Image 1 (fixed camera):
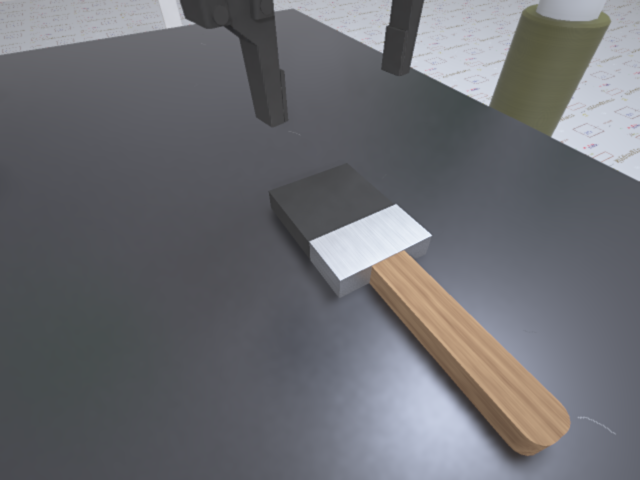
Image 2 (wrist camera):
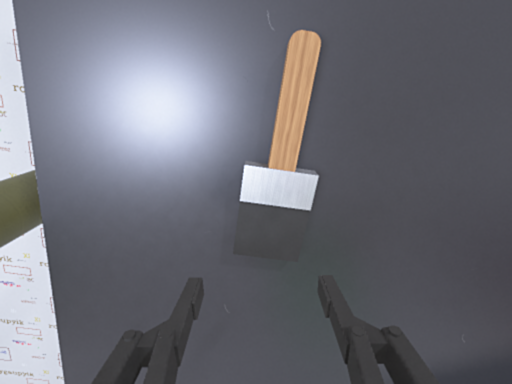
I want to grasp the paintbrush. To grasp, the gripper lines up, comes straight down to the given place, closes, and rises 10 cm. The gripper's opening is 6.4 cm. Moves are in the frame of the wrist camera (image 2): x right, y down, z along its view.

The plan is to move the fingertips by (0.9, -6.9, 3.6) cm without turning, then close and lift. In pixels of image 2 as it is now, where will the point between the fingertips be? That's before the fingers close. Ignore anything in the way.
(272, 167)

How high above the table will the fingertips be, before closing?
0.7 cm

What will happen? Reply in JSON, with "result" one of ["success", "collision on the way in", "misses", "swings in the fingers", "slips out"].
{"result": "success"}
